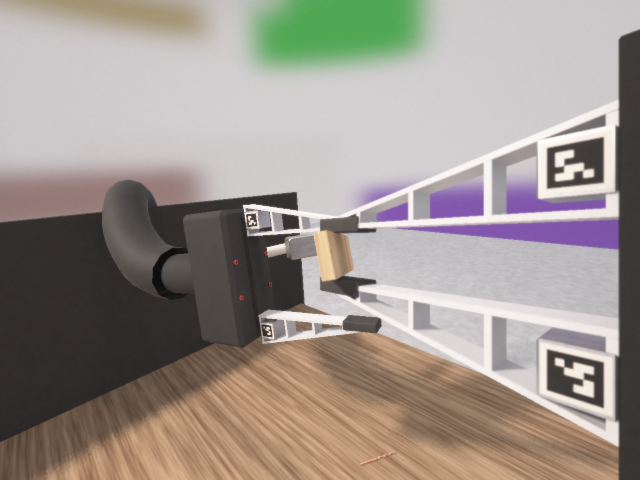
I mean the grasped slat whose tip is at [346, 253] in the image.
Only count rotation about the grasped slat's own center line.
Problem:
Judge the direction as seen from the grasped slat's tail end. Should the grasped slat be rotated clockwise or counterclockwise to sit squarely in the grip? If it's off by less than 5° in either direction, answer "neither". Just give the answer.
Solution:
clockwise

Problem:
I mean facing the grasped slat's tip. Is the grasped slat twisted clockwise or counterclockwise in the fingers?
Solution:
clockwise
